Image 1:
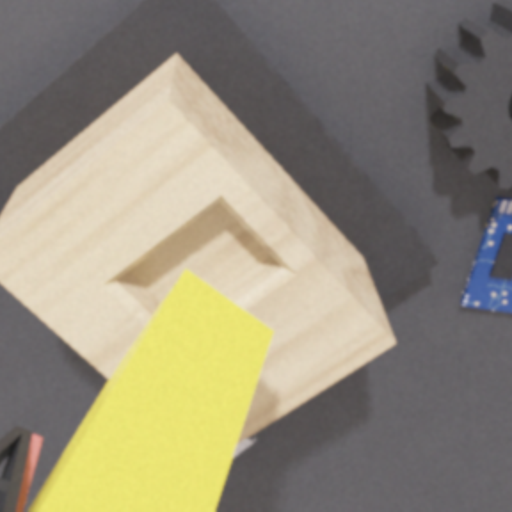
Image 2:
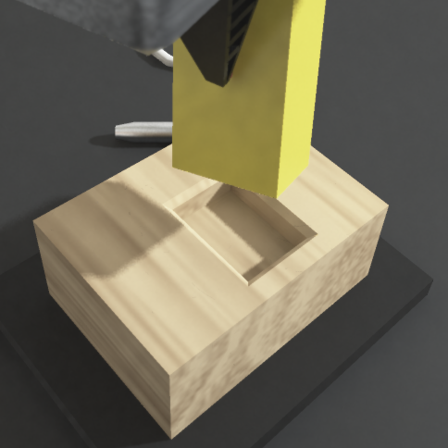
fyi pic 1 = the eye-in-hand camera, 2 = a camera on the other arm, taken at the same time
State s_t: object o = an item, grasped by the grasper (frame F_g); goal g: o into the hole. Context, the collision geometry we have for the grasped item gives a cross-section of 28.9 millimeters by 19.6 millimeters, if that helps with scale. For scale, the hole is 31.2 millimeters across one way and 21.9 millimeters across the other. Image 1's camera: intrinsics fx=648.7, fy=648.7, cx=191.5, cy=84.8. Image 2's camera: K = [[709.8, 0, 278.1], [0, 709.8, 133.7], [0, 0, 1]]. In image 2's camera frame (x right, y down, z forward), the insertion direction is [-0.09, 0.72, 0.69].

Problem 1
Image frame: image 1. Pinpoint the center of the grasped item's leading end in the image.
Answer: [193, 345]

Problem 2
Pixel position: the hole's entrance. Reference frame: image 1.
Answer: [198, 279]

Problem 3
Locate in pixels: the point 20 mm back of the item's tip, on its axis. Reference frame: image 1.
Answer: [154, 425]

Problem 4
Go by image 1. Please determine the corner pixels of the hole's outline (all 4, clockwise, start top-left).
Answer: [114, 286], [220, 206], [284, 273], [178, 347]

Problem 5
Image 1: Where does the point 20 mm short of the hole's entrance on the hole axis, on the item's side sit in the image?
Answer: [197, 342]

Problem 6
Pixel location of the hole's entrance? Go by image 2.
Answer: [239, 219]

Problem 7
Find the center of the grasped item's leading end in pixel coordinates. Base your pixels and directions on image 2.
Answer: [241, 166]

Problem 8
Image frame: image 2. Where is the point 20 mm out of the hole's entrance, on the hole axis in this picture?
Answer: [243, 168]

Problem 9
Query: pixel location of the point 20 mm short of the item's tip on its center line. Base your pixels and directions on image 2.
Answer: [245, 94]

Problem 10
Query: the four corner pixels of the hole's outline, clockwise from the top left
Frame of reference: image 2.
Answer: [172, 205], [231, 168], [308, 233], [248, 277]

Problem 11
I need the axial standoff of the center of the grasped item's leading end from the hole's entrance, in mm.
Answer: 20.1

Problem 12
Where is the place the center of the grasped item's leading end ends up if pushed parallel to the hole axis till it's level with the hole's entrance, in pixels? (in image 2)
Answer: [237, 217]

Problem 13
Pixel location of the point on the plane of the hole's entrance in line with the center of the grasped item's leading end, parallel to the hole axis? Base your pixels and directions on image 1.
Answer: [195, 282]

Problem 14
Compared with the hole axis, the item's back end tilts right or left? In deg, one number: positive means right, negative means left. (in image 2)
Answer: -1

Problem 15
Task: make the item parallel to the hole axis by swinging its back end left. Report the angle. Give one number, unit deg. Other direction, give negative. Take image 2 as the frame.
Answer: -1

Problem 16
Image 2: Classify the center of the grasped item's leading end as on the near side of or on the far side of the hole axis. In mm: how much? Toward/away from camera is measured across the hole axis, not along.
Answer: 0.6 mm to the far side

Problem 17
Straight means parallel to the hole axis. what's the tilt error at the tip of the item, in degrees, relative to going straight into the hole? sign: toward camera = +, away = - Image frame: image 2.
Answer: +18°

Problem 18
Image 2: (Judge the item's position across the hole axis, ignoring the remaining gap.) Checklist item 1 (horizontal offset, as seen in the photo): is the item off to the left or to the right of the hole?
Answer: Left

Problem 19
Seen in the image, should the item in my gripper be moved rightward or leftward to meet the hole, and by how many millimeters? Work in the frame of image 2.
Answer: Rightward, 0.7 mm

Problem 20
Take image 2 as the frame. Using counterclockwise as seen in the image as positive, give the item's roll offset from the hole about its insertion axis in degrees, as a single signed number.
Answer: 20

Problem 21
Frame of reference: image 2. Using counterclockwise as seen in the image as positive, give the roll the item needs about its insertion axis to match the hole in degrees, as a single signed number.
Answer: -20
